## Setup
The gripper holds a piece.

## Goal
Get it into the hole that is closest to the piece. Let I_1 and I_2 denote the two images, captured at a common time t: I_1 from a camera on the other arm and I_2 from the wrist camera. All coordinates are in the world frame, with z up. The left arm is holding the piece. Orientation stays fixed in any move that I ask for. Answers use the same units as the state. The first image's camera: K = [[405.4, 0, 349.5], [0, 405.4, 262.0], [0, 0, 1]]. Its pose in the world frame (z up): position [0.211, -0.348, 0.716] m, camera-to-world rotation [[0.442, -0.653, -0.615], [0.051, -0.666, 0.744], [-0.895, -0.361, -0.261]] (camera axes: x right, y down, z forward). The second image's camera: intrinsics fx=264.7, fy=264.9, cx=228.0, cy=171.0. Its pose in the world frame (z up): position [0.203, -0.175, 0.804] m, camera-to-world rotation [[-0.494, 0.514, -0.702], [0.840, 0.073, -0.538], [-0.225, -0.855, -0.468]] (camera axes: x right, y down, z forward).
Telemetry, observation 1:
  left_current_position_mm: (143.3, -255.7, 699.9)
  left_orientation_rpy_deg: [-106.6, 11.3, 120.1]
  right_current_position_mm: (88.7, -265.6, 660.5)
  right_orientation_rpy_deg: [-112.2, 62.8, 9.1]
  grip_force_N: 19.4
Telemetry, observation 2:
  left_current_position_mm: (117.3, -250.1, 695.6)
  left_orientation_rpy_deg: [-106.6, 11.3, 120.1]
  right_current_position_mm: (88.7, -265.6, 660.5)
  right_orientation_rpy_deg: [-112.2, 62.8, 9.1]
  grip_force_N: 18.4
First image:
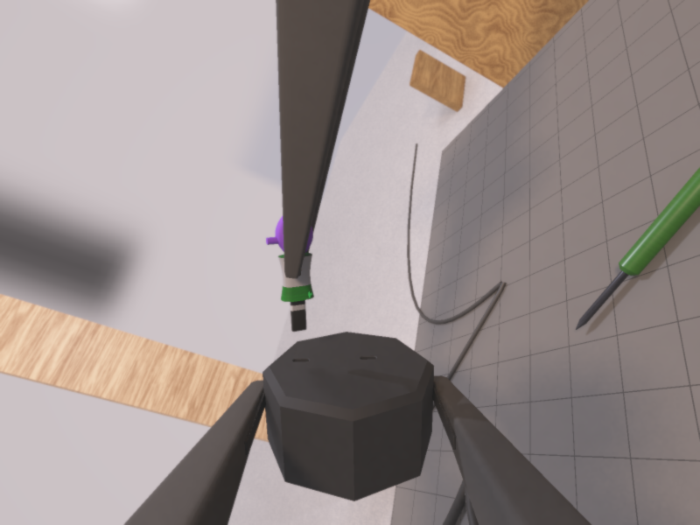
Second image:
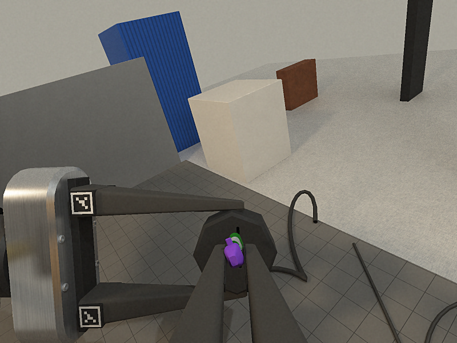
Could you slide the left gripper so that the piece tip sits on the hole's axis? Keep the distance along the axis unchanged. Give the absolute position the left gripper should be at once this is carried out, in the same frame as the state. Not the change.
(117.4, -250.1, 695.5)
